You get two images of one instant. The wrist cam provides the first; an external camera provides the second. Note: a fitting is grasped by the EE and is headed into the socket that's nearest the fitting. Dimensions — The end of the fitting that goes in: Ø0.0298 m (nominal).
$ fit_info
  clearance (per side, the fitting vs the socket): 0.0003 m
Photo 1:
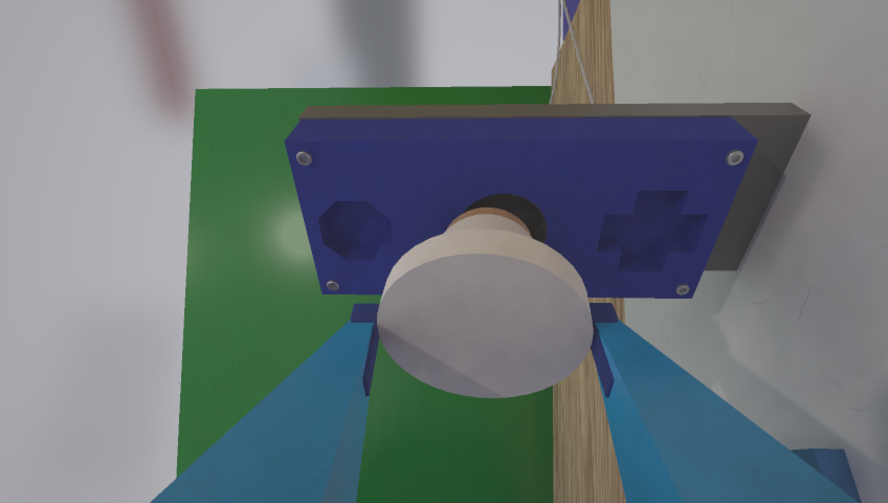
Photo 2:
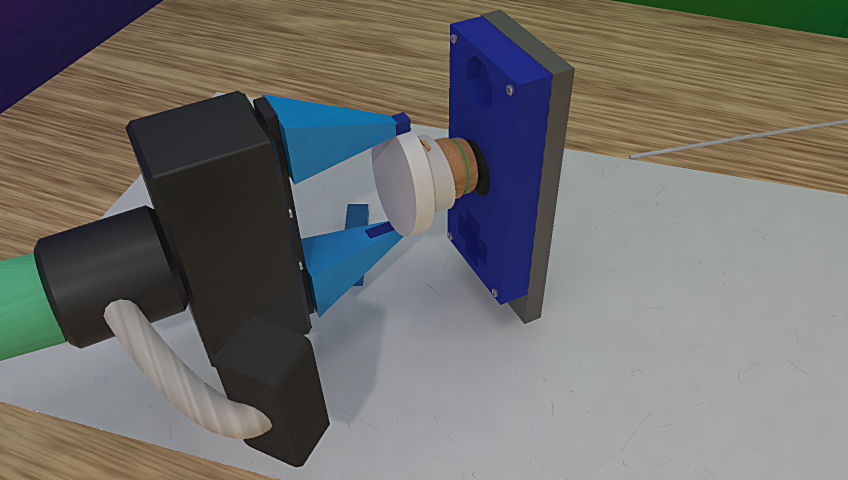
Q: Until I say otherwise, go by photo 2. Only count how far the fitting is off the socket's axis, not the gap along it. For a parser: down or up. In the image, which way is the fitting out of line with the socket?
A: up
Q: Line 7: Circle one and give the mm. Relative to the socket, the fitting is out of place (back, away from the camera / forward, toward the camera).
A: Forward, toward the camera, 4.0 mm
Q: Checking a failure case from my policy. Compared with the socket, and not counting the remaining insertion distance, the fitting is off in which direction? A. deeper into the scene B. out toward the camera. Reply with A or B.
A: B
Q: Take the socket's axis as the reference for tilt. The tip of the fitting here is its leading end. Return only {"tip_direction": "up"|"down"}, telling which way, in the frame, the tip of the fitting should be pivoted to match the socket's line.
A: {"tip_direction": "up"}
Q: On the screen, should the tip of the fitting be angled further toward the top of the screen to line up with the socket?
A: Yes
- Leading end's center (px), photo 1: (487, 242)
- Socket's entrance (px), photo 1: (501, 232)
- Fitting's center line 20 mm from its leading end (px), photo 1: (485, 282)
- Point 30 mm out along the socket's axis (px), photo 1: (507, 290)
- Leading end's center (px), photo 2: (465, 164)
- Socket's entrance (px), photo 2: (475, 167)
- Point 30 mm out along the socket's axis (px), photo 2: (425, 183)
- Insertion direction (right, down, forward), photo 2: [0.89, -0.31, 0.32]
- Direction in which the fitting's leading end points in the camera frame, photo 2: [0.91, -0.24, 0.35]
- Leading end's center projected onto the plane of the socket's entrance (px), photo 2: (476, 161)
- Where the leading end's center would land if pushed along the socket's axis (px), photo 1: (487, 230)
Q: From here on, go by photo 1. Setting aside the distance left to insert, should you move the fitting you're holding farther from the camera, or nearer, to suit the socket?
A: Farther
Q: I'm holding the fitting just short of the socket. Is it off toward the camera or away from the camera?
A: It's off toward the camera.
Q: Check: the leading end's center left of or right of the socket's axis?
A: Left
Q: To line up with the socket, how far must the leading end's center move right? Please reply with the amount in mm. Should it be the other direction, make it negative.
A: 4.9
